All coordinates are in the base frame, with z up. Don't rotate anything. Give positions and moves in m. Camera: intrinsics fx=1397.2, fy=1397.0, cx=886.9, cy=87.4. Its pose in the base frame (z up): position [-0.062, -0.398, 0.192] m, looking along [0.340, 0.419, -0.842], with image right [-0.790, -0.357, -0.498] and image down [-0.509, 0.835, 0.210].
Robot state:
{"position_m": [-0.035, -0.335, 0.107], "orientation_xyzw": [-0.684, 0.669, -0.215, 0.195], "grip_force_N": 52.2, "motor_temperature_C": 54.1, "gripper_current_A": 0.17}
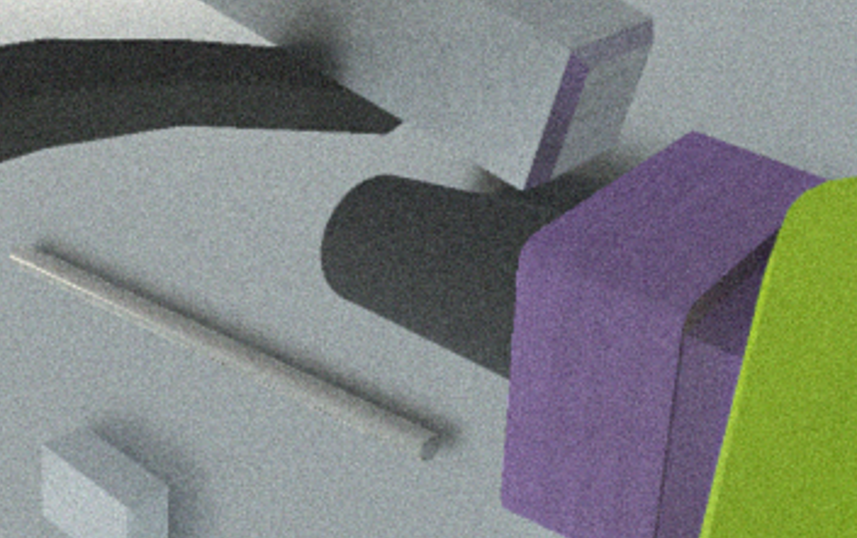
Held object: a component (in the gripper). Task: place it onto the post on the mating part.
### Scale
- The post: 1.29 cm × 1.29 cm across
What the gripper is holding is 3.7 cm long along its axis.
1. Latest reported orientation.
[-0.684, 0.669, -0.215, 0.195]
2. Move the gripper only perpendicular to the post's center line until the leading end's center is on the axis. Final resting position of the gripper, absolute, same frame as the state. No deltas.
[-0.033, -0.344, 0.096]
